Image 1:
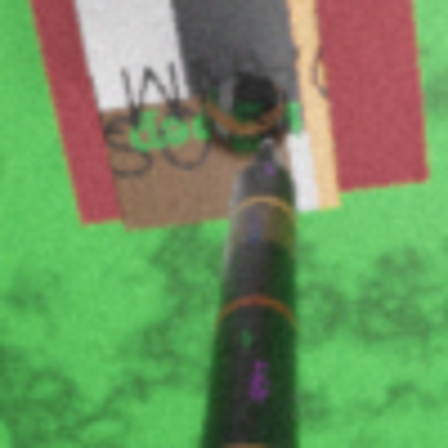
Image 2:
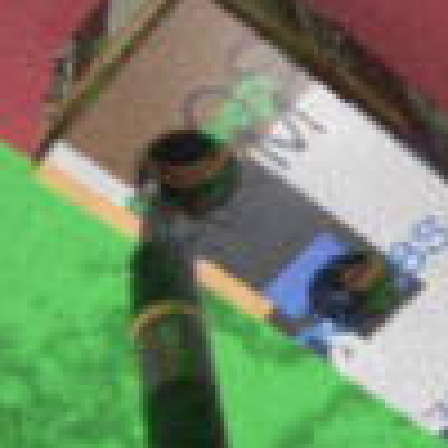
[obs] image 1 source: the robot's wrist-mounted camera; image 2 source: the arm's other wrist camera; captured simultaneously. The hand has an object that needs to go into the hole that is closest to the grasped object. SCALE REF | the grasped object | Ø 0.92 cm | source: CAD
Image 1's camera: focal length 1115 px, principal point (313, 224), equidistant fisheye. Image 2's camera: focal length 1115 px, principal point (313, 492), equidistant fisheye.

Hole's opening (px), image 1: (244, 118)
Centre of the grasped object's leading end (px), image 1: (268, 140)
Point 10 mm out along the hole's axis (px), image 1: (242, 142)
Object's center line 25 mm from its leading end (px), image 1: (264, 199)
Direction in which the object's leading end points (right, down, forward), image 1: [-0.02, -0.40, 0.92]
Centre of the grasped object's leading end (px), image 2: (150, 181)
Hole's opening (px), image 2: (186, 175)
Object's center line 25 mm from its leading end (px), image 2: (164, 283)
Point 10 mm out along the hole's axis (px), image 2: (188, 210)
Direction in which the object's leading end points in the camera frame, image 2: [-0.18, -0.73, 0.66]
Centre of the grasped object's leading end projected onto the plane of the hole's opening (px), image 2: (150, 178)
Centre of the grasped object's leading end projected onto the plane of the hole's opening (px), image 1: (268, 137)

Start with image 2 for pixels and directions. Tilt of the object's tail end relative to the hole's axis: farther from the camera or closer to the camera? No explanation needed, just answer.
Farther

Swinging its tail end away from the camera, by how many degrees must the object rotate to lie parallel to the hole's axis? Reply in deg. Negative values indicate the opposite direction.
-2

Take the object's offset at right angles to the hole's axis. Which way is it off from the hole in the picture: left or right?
Left

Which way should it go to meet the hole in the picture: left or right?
Right

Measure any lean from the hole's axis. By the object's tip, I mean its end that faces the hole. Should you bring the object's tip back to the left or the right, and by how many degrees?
The right, 3°

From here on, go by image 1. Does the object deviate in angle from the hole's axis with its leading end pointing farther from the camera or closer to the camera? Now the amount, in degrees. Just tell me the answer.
4° farther
